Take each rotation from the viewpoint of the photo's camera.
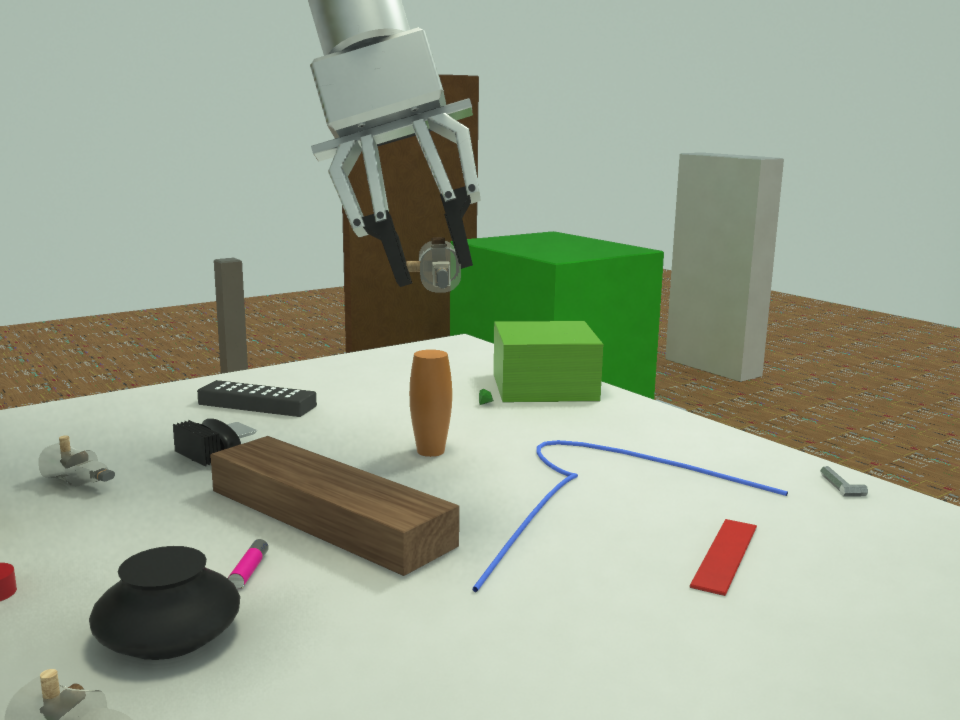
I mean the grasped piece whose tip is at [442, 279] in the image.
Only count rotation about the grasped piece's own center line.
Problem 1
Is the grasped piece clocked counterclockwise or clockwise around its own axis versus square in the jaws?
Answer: clockwise
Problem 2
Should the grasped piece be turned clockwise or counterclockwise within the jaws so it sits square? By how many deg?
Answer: counterclockwise, 14.8°
